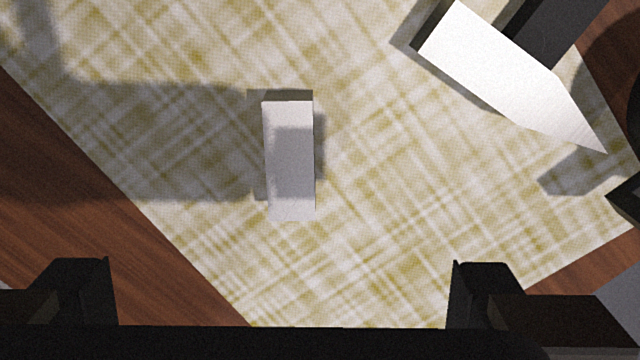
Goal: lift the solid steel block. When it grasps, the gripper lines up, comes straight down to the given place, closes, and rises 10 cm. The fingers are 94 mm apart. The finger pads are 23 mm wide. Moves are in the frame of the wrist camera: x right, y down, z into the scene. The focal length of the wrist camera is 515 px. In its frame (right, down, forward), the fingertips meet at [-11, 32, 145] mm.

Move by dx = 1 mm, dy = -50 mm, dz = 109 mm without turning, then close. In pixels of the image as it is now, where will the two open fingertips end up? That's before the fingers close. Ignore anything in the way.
[205, 141] and [396, 143]

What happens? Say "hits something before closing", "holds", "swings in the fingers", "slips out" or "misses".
holds

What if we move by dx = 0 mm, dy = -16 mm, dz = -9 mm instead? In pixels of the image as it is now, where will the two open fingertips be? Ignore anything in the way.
[100, 236] and [457, 240]

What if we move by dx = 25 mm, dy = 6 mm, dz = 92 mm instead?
[248, 261] and [453, 264]

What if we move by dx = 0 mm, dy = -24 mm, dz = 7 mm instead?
[123, 203] and [443, 206]
